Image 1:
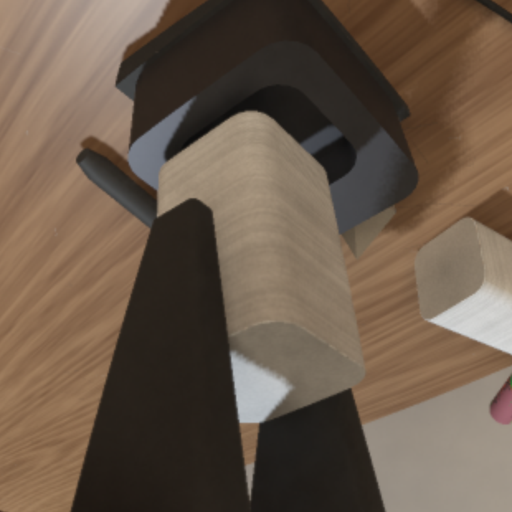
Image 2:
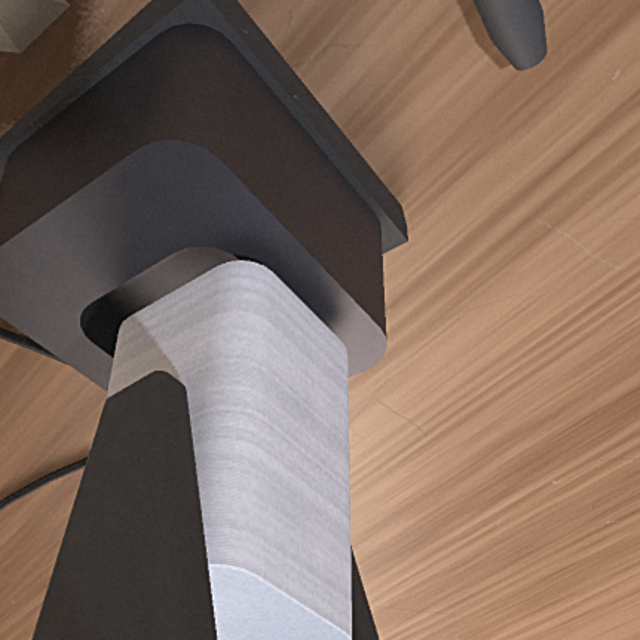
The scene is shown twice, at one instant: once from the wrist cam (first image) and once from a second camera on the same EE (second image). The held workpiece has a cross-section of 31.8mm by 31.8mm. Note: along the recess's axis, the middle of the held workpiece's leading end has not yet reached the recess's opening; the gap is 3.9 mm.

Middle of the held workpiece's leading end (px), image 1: (243, 176)
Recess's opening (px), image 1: (269, 157)
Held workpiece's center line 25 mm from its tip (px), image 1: (251, 260)
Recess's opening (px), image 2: (199, 335)
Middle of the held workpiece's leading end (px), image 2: (233, 345)
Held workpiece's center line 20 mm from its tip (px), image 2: (225, 439)
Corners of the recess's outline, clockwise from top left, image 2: (61, 320), (209, 231), (334, 351), (190, 415)
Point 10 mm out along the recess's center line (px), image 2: (194, 379)
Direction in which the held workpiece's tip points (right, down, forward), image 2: [0.07, -0.82, 0.57]
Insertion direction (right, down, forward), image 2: [0.06, -0.83, 0.56]
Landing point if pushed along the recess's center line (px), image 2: (235, 328)
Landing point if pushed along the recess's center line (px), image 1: (242, 165)

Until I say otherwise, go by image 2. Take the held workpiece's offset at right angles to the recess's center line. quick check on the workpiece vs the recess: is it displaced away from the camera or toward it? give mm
toward the camera, 2.7 mm

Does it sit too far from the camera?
No.

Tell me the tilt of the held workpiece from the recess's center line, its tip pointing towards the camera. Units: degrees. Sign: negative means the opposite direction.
-1

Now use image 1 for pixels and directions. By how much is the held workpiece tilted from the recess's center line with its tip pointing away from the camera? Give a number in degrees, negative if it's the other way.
-1
